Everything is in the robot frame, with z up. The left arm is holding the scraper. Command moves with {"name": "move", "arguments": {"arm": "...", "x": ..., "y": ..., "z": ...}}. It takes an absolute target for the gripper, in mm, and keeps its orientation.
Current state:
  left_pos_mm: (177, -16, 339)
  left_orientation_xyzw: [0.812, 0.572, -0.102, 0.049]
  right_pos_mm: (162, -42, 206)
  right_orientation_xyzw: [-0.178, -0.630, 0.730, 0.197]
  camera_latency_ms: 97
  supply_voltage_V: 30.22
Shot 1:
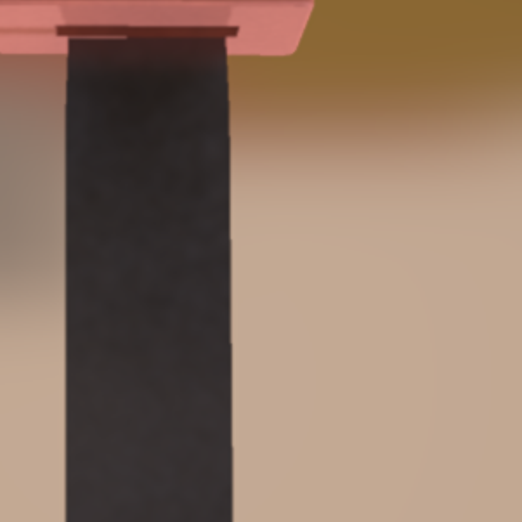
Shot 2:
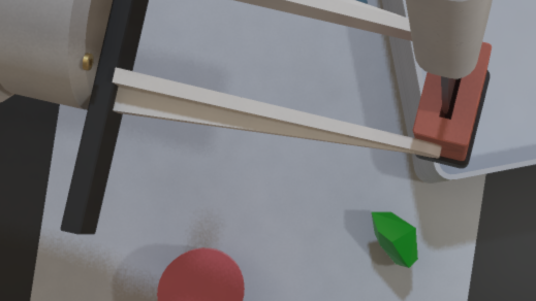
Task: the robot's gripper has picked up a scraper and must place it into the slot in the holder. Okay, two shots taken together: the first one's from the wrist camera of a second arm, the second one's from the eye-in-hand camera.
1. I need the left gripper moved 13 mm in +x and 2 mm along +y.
{"name": "move", "arguments": {"arm": "left", "x": 190, "y": -14, "z": 339}}
